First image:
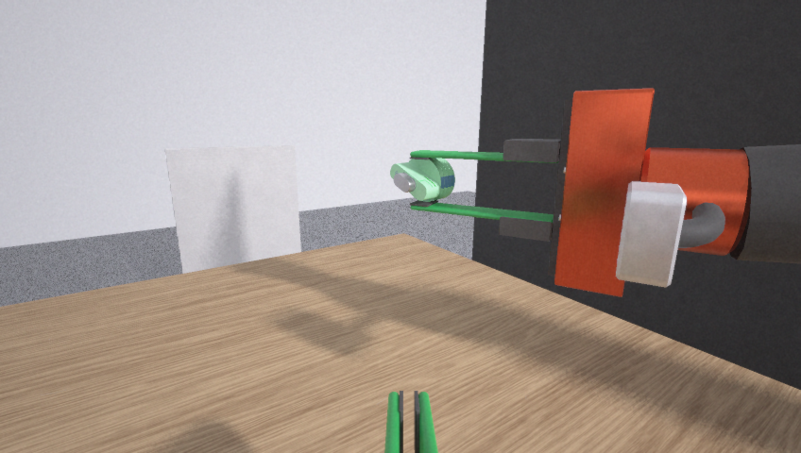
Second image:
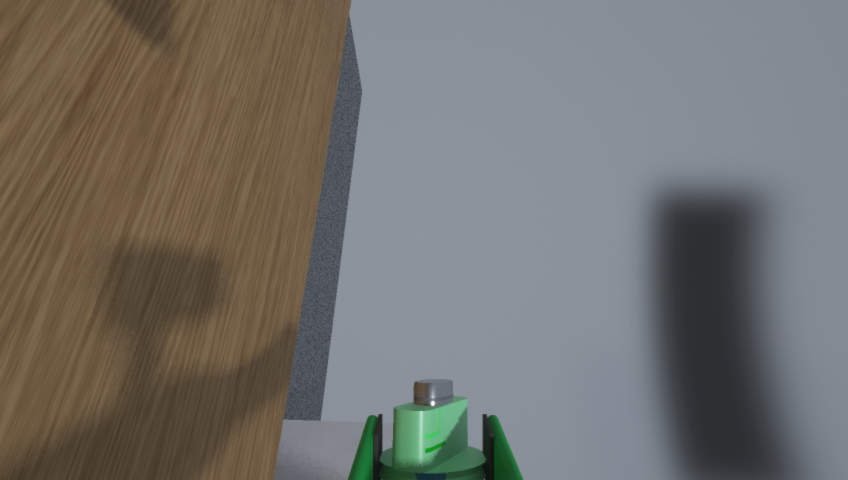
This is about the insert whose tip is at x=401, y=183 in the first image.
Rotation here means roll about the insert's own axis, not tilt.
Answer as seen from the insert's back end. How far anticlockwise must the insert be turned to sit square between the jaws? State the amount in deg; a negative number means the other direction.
-26
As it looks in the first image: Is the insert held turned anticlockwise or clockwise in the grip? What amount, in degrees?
Clockwise, 26 deg
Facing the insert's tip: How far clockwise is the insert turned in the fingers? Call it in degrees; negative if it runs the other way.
26
